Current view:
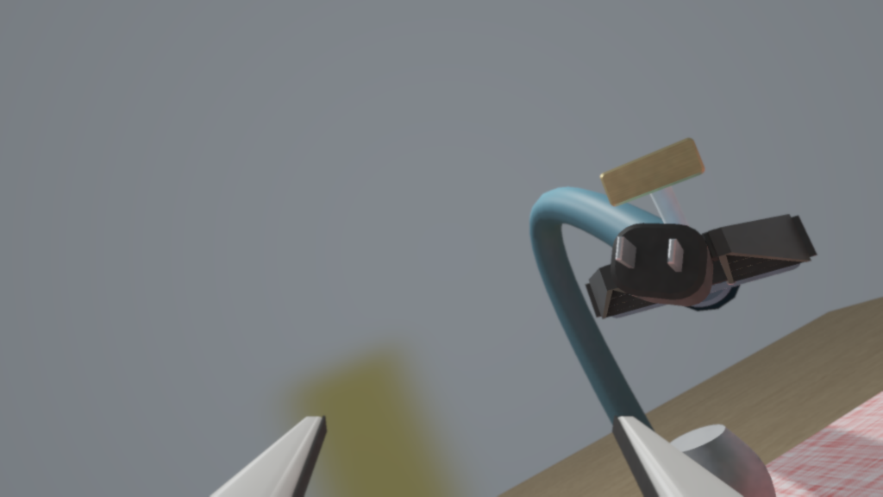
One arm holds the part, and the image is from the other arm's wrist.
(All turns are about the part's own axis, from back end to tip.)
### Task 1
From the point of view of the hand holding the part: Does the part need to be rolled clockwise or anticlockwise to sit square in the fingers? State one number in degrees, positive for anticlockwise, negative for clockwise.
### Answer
-24

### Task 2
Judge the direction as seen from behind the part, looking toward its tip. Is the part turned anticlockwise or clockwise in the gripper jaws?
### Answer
Anticlockwise

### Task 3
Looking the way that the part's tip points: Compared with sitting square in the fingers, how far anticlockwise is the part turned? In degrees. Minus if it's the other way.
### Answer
24

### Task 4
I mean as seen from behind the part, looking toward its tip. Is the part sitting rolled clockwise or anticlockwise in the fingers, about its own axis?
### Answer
Anticlockwise
